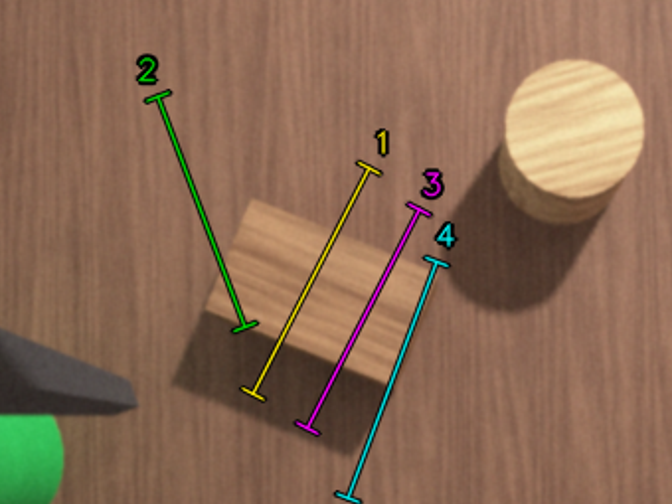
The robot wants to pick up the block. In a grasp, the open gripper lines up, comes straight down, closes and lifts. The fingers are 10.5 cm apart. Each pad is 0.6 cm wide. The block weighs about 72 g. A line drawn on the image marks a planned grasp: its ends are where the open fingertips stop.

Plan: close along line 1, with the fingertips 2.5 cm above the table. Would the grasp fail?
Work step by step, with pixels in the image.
Open fingertips: [253, 393] and [369, 168]
Way in: clear.
The fingers overlap it by 0.4 cm from their tips.
Width at the pads: 4.9 cm
Once gripped, the pads press on it head-on.
Weight: about 72 g
Center of mass: [325, 297], 0.7 cm horizontally from the middle of where it's gripped
The pads can hold that.
Answer: No.
